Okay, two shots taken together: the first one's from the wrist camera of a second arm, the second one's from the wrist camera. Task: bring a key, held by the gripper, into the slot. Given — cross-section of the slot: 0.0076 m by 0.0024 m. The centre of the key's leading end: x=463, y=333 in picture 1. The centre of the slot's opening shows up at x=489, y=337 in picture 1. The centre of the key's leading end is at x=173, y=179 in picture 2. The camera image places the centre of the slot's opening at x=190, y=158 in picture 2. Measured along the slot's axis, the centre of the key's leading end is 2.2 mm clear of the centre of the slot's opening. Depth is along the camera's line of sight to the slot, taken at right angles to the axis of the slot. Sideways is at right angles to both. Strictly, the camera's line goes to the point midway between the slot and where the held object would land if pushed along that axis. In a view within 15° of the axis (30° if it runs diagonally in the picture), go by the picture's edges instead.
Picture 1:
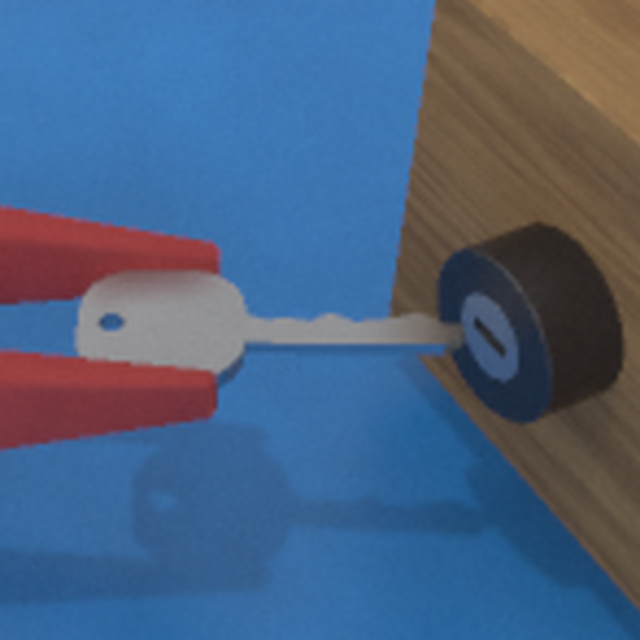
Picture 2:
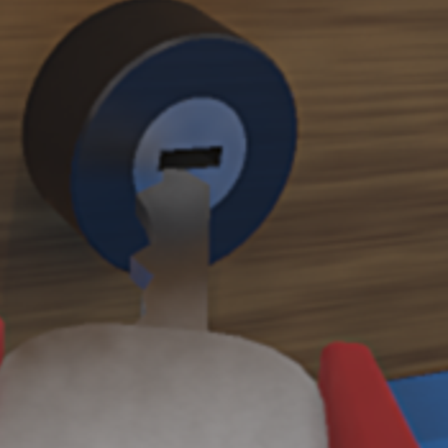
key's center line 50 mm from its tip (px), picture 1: x=125, y=330
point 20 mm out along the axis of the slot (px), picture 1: x=373, y=382
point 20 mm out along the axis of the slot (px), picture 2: x=294, y=242
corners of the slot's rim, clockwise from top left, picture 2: x=159, y=149, x=223, y=145, x=220, y=167, x=156, y=172
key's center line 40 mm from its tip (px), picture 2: x=157, y=400
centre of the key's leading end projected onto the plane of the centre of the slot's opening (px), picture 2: x=163, y=170
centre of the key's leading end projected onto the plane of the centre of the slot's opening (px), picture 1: x=476, y=329
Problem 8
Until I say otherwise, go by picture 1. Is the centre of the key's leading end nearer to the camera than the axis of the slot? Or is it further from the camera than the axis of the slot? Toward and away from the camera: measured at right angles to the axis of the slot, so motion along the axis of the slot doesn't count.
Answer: further
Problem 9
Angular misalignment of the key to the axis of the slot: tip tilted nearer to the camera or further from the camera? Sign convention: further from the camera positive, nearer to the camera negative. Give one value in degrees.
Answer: -21
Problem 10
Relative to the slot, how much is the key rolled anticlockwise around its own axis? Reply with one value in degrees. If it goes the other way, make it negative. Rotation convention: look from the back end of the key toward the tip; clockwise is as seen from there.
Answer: 5
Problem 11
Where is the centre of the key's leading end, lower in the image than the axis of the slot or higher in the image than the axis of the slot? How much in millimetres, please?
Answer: higher, 2 mm
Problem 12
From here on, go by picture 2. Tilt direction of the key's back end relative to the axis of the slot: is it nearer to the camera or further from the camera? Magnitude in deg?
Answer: nearer, 23°
